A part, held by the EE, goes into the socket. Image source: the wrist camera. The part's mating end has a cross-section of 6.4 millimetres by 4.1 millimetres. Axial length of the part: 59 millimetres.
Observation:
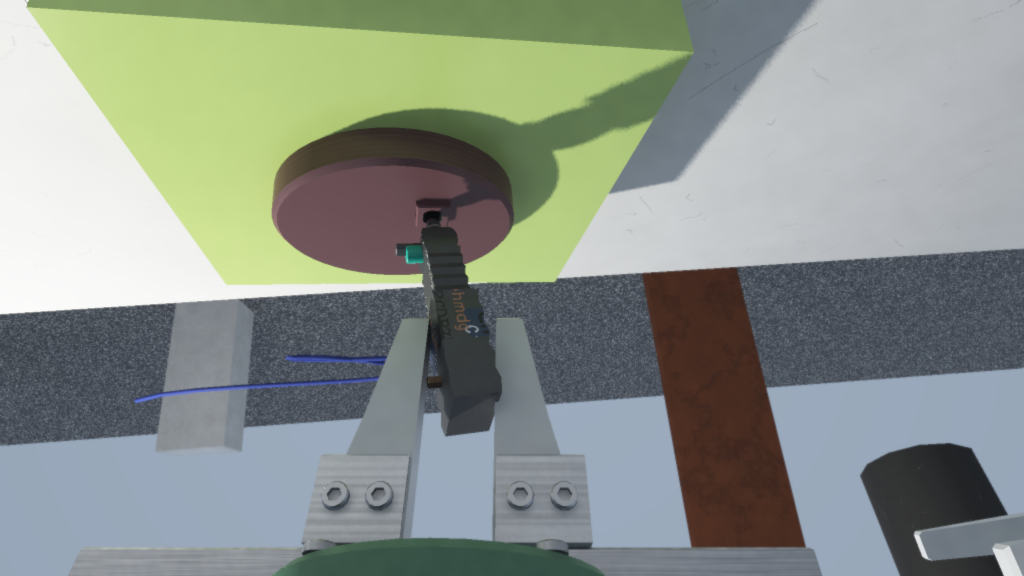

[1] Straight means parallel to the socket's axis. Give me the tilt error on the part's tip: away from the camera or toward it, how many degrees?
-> Away from the camera, 18°
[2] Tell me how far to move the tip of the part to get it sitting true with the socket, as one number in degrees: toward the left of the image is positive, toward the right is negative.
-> -7°
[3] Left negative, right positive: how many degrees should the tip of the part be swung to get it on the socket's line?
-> 7°
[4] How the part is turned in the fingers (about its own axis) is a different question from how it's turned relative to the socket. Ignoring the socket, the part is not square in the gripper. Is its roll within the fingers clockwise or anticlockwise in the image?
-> Clockwise
